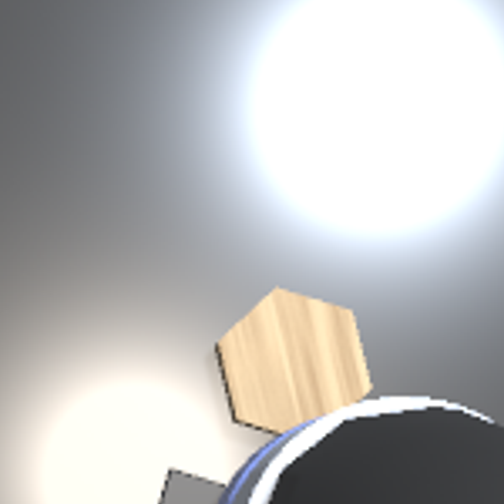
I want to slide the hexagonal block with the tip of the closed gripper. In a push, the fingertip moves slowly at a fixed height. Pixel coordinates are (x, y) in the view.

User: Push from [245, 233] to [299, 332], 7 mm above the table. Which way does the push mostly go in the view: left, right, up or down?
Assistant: down

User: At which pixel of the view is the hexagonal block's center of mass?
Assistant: [292, 366]

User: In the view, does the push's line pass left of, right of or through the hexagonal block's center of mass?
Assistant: Right of it

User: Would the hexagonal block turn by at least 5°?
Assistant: Yes
